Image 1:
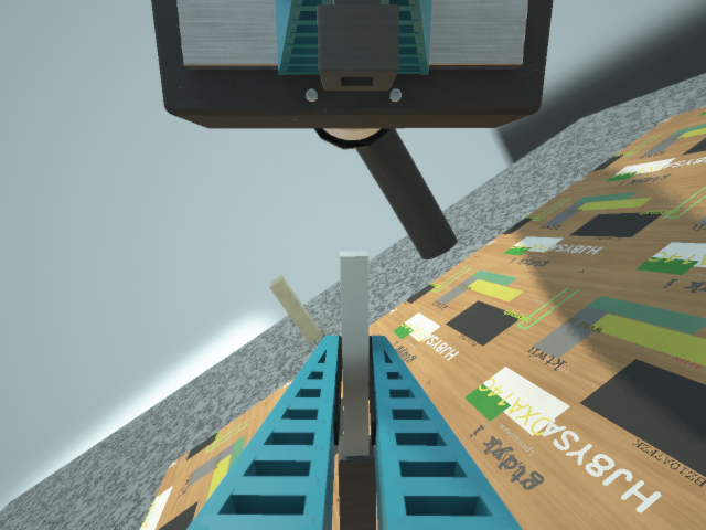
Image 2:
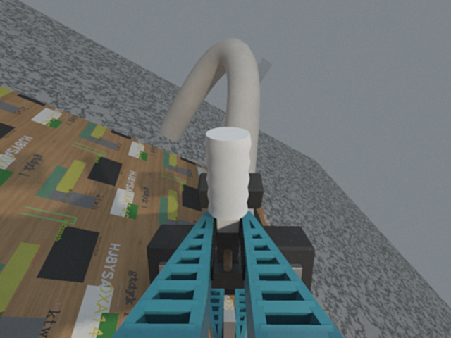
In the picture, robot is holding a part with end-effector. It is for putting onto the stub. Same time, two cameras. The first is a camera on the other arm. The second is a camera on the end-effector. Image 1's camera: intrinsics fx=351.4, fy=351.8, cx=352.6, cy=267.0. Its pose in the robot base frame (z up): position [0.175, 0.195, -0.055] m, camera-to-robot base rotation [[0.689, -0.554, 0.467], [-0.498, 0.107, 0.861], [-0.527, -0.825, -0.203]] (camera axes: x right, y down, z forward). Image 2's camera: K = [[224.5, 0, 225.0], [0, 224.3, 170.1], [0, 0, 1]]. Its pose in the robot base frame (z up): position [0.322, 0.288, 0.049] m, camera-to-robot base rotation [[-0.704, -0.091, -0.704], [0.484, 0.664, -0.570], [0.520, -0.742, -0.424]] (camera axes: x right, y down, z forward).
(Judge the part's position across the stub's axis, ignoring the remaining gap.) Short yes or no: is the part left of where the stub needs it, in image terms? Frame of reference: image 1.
No
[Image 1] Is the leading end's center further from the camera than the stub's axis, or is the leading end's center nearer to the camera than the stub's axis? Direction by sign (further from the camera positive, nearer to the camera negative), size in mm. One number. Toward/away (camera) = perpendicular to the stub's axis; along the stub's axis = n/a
1.0
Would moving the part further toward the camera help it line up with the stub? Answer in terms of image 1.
Yes
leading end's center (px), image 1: [357, 81]
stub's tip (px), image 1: [353, 253]
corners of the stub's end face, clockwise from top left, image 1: [339, 251], [366, 250], [368, 256], [339, 256]
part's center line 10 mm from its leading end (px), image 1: [357, 32]
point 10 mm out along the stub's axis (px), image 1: [353, 213]
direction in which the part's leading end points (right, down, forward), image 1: [0.00, 0.97, 0.24]
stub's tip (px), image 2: [229, 315]
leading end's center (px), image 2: [227, 273]
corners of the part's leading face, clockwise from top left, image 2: [212, 260], [243, 260], [245, 289], [210, 289]
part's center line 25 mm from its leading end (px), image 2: [227, 237]
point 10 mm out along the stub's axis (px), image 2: [229, 305]
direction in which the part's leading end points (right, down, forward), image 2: [0.00, 0.87, 0.48]
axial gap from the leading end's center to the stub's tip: 39.7 mm
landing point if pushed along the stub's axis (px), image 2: [227, 317]
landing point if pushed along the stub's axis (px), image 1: [359, 252]
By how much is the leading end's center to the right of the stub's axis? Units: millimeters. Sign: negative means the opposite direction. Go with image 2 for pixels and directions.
-1.4
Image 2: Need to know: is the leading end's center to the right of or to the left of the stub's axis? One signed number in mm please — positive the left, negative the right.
1.4
